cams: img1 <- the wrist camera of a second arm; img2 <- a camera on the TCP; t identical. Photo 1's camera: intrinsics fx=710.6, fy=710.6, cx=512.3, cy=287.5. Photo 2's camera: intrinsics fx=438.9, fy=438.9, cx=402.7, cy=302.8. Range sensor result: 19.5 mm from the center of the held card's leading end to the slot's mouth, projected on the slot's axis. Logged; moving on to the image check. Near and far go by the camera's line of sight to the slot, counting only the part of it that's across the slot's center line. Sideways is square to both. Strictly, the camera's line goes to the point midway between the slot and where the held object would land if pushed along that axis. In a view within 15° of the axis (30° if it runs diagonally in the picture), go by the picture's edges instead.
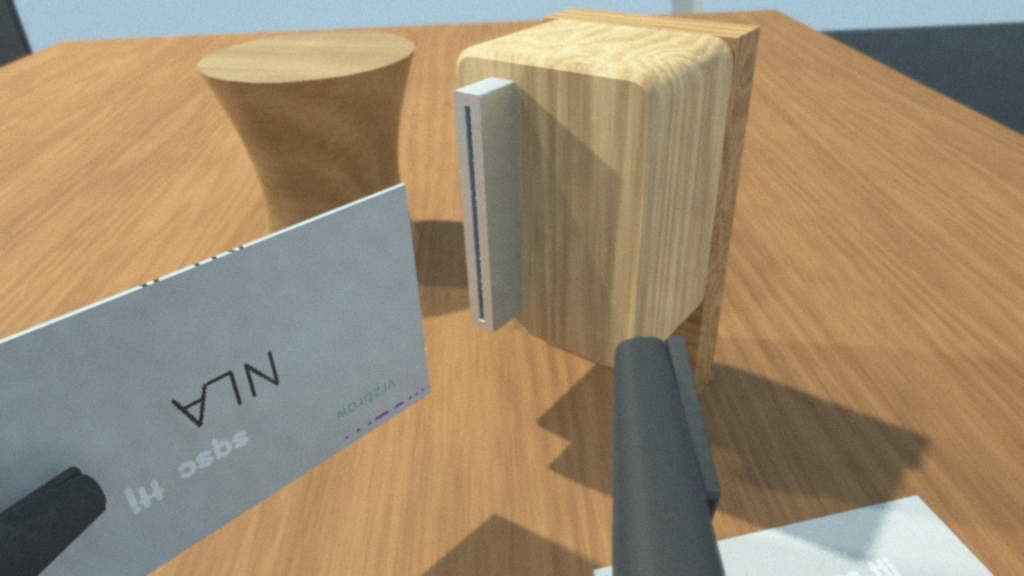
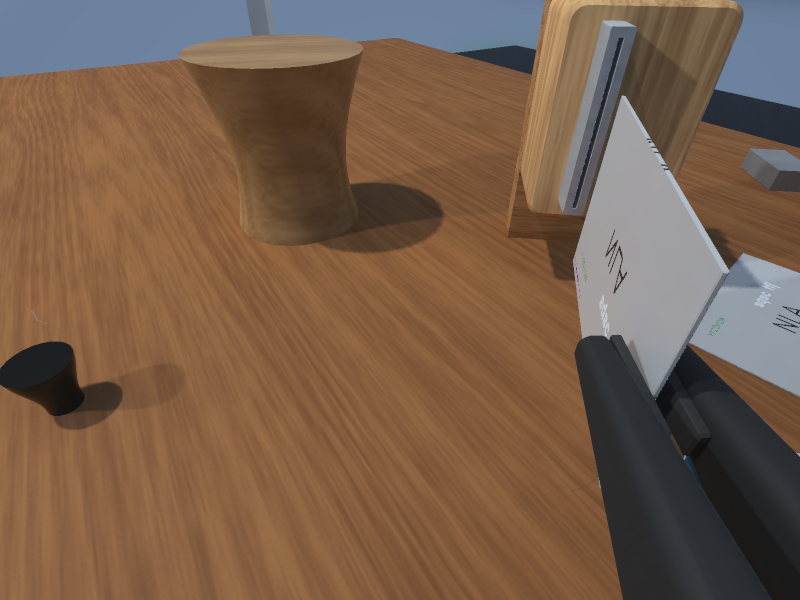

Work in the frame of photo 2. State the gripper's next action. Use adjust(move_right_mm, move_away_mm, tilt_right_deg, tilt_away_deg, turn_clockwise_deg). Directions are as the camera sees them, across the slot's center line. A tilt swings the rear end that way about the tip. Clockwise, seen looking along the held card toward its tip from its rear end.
adjust(7.5, -7.5, 5, 4, 0)
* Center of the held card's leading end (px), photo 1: [418, 297]
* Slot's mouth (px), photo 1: [475, 222]
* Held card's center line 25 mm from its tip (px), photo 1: [322, 347]
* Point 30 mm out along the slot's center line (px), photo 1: [380, 277]
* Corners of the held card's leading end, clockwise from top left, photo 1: [403, 189], [406, 190], [430, 388], [428, 386]
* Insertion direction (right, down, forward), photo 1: [0.61, -0.43, 0.67]
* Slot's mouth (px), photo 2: [595, 133]
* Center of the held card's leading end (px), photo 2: [595, 188]
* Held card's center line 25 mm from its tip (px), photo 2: [605, 227]
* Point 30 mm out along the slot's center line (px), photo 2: [618, 169]
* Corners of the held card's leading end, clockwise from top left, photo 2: [620, 100], [623, 101], [576, 257], [573, 257]
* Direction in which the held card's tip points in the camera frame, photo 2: [0.23, -0.62, 0.75]
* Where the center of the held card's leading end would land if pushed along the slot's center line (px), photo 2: [583, 164]
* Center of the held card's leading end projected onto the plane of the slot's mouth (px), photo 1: [474, 261]

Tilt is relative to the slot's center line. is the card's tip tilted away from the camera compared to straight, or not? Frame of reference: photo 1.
no

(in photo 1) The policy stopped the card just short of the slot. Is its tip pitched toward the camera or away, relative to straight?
Its tip is pitched toward the camera.
